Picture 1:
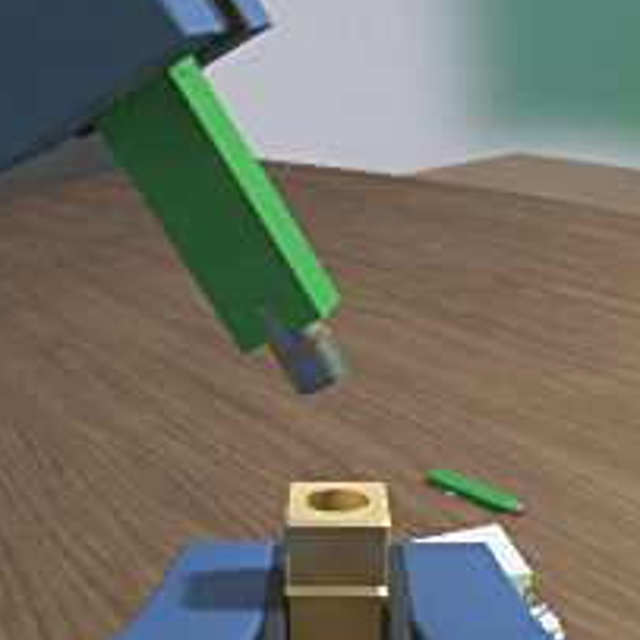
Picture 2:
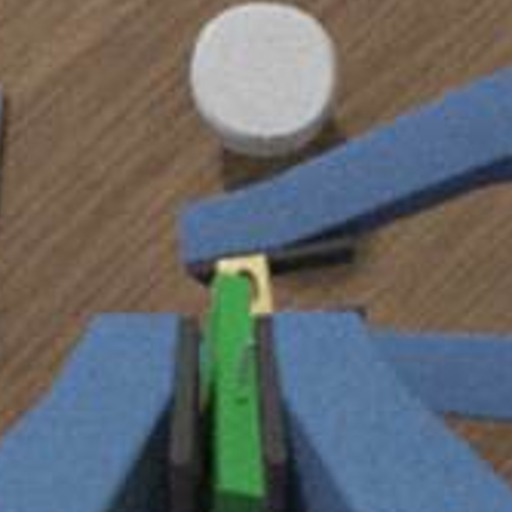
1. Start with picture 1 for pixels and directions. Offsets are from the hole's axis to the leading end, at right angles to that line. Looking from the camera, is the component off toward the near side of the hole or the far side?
Far side

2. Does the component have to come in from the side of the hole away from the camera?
Yes

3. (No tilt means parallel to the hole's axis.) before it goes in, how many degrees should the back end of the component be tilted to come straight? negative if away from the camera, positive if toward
+3°

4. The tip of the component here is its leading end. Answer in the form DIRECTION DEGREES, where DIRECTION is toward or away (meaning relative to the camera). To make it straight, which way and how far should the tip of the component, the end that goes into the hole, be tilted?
away 3

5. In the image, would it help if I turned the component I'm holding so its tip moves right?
No

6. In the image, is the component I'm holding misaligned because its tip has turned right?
Yes

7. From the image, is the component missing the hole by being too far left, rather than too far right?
Yes

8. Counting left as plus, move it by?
-1.0 mm
